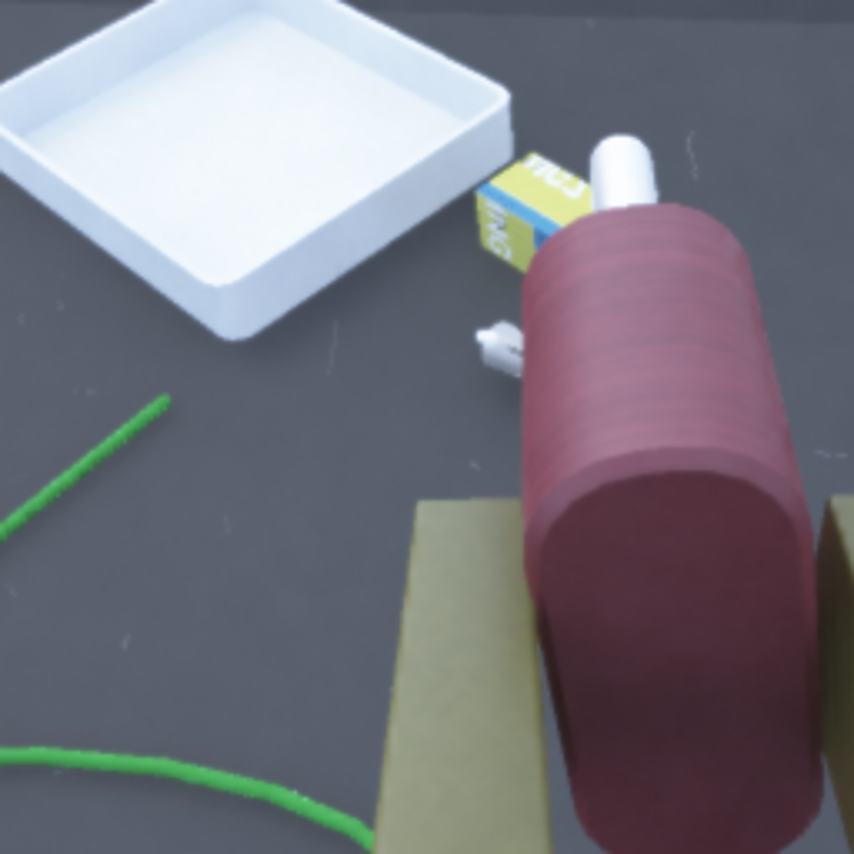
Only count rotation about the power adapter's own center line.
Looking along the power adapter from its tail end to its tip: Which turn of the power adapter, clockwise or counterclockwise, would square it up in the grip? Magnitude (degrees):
clockwise, 10 degrees

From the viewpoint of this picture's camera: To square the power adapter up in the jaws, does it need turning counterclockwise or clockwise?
clockwise

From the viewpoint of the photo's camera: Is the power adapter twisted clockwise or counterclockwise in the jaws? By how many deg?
counterclockwise, 10 degrees

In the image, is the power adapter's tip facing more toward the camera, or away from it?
away
